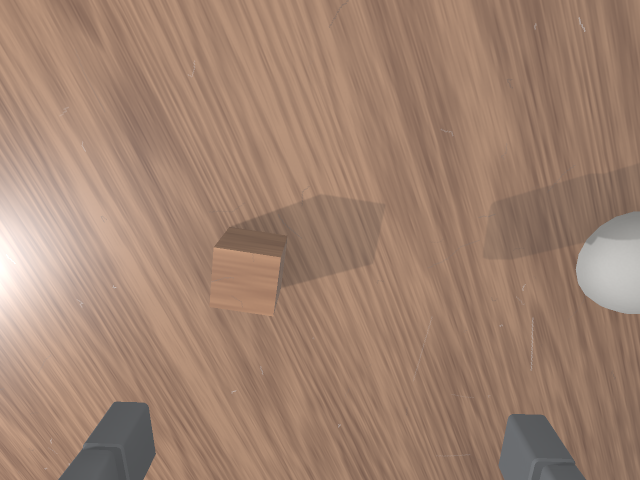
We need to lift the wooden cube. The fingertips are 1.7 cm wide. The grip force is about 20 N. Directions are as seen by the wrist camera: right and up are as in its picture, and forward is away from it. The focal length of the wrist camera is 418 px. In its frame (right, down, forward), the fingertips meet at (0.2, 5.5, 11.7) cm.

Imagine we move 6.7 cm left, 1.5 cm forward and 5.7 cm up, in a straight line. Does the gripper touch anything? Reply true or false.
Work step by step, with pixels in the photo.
Path of the gripper's tip: (325, 435) to (114, 232)
Height above the table: 7.0 cm to 3.8 cm
Nothing is in the way.
Answer: false
